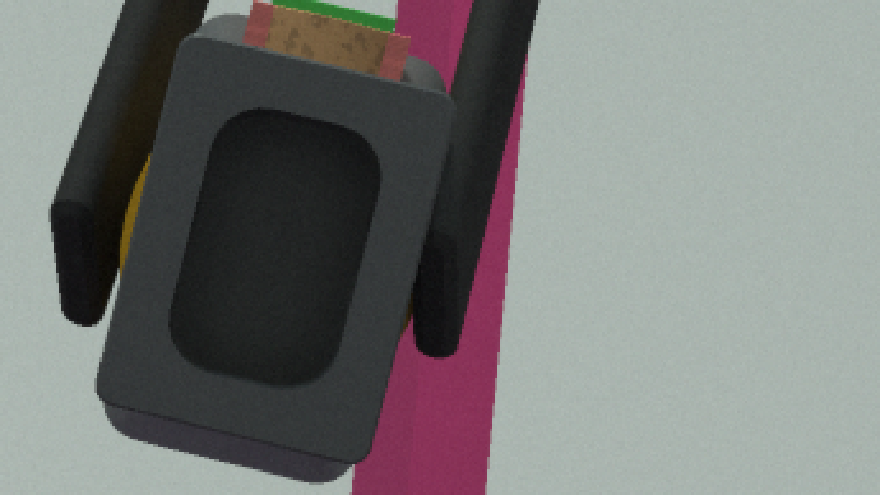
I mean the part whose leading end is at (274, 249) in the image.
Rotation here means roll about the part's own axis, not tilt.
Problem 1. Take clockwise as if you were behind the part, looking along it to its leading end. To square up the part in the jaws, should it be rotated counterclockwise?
No

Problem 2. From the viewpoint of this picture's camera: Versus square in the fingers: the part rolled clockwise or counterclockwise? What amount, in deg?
Clockwise, 9°

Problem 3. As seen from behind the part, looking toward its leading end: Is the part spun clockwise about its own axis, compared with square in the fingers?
No

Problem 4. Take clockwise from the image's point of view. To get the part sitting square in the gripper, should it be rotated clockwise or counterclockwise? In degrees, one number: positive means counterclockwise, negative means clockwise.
+9
